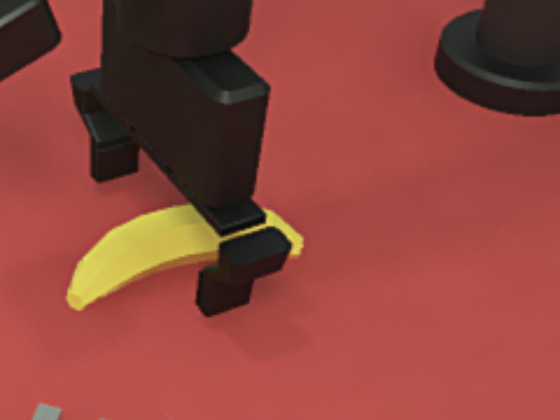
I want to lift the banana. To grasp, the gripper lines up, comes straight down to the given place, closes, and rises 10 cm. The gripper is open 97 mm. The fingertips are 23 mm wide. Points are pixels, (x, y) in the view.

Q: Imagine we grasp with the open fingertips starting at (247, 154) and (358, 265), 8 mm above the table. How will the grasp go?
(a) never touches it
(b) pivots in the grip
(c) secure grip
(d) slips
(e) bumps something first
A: a
